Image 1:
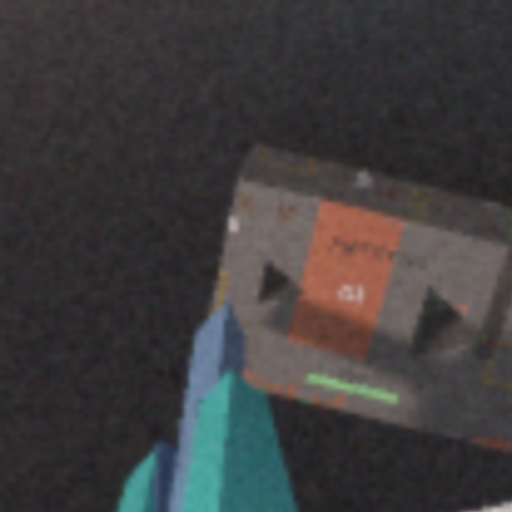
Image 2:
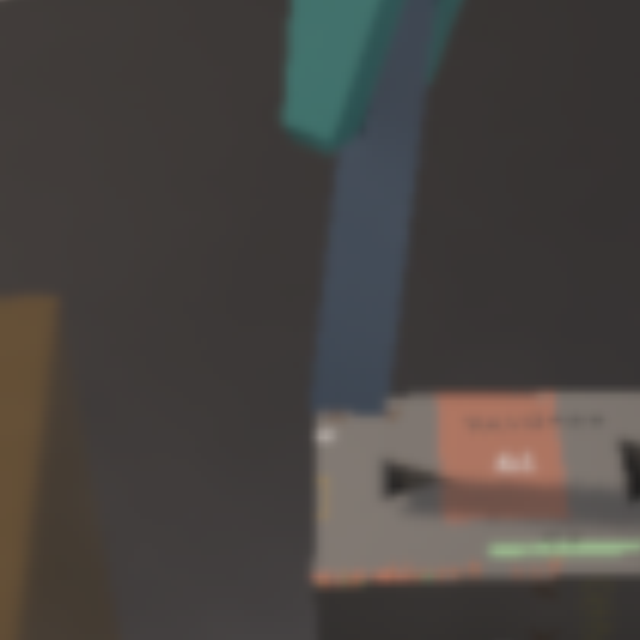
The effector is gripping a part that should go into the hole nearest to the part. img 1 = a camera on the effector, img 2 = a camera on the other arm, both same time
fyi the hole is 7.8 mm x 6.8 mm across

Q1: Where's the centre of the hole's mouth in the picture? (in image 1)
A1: (277, 287)
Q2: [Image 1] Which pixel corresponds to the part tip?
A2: (223, 324)
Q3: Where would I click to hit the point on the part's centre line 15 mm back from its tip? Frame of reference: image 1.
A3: (217, 377)
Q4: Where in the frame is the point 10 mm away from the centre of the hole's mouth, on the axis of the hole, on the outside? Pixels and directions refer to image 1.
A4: (267, 321)
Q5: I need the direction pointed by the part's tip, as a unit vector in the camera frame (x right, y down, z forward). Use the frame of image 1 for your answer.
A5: [0.08, -0.44, 0.89]
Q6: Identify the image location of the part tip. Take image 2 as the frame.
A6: (346, 404)
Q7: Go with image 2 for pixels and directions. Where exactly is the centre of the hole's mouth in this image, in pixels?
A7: (408, 476)
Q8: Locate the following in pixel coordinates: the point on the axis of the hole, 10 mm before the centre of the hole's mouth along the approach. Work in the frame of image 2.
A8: (408, 390)
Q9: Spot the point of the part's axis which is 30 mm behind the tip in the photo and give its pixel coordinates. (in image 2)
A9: (379, 125)
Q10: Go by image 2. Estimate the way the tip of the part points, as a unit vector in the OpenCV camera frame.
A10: [-0.15, 0.93, 0.33]
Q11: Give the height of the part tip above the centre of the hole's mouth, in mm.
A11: 9.9 mm
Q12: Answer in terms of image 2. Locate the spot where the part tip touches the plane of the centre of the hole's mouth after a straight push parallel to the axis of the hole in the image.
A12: (347, 490)
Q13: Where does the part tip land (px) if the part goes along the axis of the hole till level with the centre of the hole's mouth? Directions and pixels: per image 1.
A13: (235, 291)
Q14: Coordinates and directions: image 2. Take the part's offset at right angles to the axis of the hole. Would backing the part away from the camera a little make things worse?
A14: No
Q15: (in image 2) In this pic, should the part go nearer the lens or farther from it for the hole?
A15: Farther
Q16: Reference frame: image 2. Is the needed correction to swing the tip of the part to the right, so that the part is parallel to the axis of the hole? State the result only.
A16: Yes
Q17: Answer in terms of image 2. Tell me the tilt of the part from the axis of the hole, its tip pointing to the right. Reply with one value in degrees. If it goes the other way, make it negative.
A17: -7
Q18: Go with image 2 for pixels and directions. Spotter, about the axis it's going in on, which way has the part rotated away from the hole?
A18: Clockwise
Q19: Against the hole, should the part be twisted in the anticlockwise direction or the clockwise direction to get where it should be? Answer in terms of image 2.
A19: anticlockwise
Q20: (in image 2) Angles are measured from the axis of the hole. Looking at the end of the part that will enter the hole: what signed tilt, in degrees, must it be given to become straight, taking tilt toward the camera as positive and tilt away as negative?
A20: -3°
